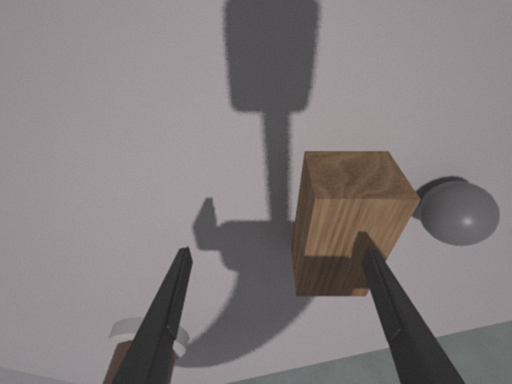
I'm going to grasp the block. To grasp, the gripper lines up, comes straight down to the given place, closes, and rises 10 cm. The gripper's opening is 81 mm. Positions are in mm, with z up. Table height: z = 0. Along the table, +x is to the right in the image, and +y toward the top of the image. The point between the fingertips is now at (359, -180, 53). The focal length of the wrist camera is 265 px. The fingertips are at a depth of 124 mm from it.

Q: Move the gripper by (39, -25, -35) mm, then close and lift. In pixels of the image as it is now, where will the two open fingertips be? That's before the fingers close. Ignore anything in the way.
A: (270, 231) and (399, 232)

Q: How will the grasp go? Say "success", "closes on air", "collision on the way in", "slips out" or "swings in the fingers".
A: success
